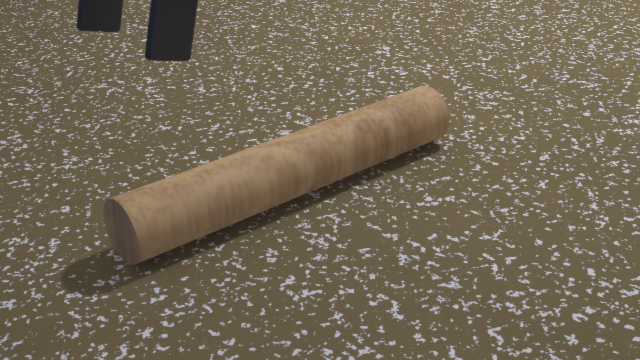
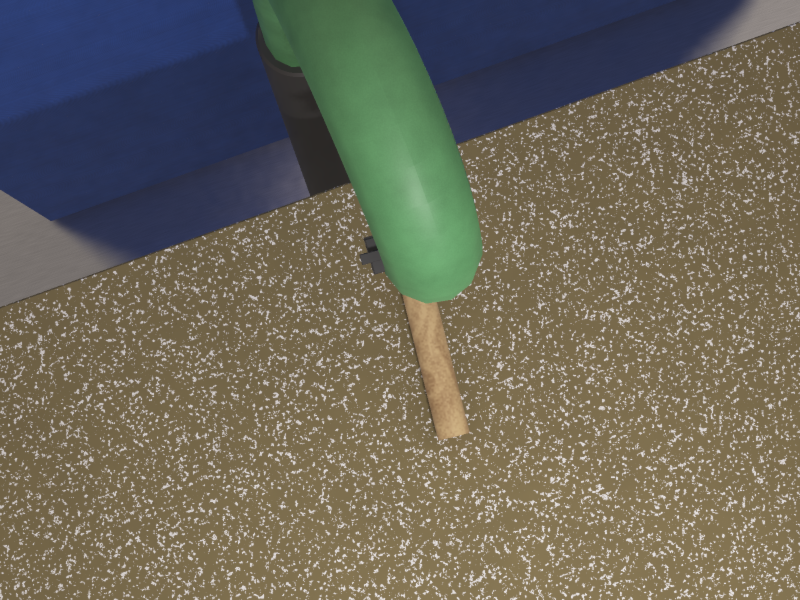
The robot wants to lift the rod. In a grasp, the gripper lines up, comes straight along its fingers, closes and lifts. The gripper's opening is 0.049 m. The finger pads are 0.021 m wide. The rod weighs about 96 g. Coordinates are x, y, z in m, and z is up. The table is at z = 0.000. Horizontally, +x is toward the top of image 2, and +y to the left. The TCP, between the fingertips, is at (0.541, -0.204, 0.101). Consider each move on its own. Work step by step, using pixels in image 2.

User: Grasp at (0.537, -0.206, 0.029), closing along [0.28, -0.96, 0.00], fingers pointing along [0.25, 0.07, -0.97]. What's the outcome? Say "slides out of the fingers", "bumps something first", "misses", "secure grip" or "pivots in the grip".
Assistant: Open fingertips: (385, 265) and (432, 251)
Their height above the table: 0.029 m
Way in: clear.
The fingers overlap it by 0.006 m from their tips.
They meet a corner or a slope.
That's too steep for friction to hold.
Answer: slides out of the fingers

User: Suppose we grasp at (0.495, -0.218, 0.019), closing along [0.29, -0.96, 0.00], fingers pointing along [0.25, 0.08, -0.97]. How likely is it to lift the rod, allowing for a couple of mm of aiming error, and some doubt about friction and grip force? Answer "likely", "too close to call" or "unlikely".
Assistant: Open fingertips: (397, 308) and (444, 294)
Their height above the table: 0.019 m
Way in: clear.
The fingers overlap it by 0.016 m from their tips.
Width at the pads: 0.031 m
Once gripped, the pads press on it about 10° from head-on.
Weight: about 96 g
Center of mass: (429, 337)
The pads can hold that.
Answer: likely

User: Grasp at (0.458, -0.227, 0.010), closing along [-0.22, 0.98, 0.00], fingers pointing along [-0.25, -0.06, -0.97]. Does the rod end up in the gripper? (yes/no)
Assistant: Open fingertips: (405, 345) and (453, 334)
Their height above the table: 0.010 m
Way in: clear.
The fingers overlap it by 0.025 m from their tips.
Width at the pads: 0.031 m
Once gripped, the pads press on it head-on.
Weight: about 96 g
Center of mass: (429, 337)
The pads can hold that.
Answer: yes

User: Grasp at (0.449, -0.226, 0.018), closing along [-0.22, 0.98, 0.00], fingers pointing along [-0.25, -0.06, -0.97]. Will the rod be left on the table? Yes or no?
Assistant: Open fingertips: (405, 353) and (453, 342)
Their height above the table: 0.018 m
Way in: clear.
The fingers overlap it by 0.018 m from their tips.
Width at the pads: 0.031 m
Once gripped, the pads press on it about 5° from head-on.
Weight: about 96 g
Center of mass: (429, 337)
The pads can hold that.
Answer: No

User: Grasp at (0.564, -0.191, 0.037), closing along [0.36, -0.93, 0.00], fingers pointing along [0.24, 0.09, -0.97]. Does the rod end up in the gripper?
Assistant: Open fingertips: (370, 239) and (417, 221)
Their height above the table: 0.037 m
Way in: clear.
Between the pads: nothing. They close 0.007 m to the side of it.
Answer: No.

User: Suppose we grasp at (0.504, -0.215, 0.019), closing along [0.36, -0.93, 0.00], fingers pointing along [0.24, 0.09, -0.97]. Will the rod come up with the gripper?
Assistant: Open fingertips: (395, 301) and (440, 283)
Their height above the table: 0.019 m
Way in: clear.
The fingers overlap it by 0.016 m from their tips.
Width at the pads: 0.032 m
Once gripped, the pads press on it about 15° from head-on.
Weight: about 96 g
Center of mass: (429, 337)
The pads can hold that.
Answer: Yes.

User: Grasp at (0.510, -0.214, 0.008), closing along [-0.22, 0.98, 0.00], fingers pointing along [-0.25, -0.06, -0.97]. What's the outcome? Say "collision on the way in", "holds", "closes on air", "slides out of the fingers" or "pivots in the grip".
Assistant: Open fingertips: (392, 293) and (439, 283)
Their height above the table: 0.008 m
Way in: clear.
The fingers overlap it by 0.027 m from their tips.
Width at the pads: 0.031 m
Once gripped, the pads press on it head-on.
Weight: about 96 g
Center of mass: (429, 337)
The pads can hold that.
Answer: holds
